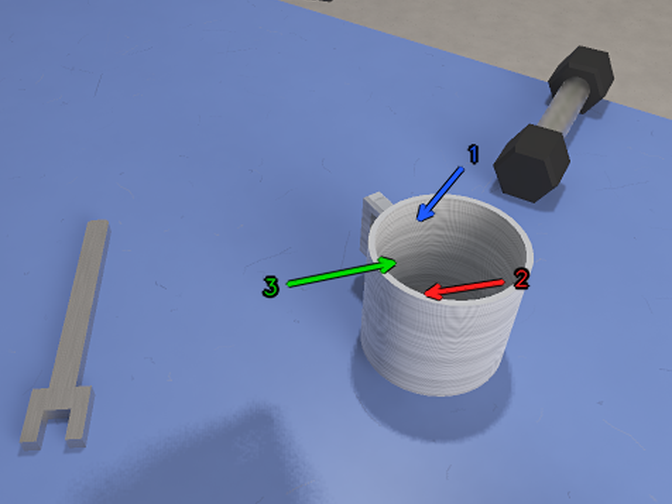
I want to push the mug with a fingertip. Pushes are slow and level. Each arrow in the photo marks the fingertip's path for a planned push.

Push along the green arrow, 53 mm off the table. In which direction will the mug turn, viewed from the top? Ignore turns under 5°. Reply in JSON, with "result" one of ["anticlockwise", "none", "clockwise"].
{"result": "clockwise"}
